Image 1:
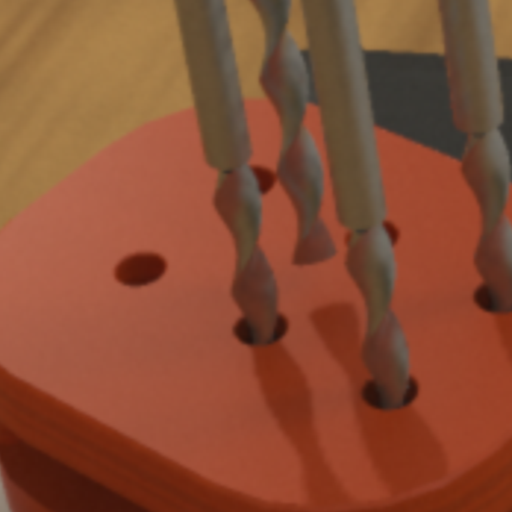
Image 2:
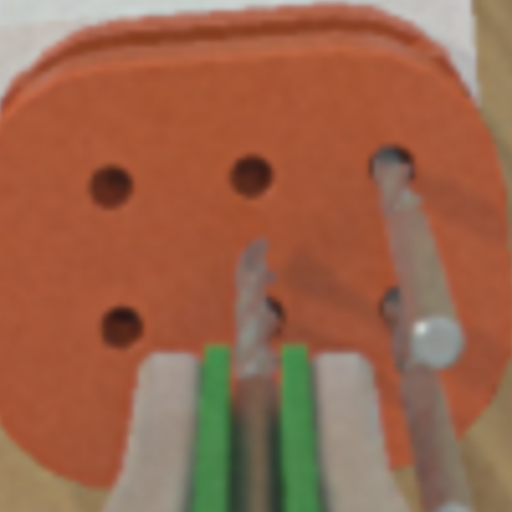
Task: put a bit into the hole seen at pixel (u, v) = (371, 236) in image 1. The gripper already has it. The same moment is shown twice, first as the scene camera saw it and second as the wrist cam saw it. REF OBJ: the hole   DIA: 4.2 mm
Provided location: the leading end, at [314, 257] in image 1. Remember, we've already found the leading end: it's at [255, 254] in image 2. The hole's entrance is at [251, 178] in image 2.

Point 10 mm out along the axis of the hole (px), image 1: [356, 138]
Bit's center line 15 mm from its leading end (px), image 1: [288, 107]
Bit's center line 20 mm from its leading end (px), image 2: [255, 338]
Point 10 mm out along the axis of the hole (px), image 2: [251, 211]
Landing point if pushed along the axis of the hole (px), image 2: [255, 245]
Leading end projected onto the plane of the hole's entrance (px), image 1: [318, 279]
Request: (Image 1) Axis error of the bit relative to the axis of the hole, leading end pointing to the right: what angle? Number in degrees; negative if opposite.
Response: 0
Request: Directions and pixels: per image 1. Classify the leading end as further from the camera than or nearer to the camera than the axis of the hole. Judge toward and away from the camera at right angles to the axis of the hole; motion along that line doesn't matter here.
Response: Nearer
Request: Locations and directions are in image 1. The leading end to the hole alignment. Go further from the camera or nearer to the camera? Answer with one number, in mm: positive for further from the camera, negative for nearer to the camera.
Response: 4.3
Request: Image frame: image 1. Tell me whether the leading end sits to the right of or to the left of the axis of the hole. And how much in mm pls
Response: 4.7 mm left
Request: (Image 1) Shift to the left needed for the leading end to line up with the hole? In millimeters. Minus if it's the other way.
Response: -4.7
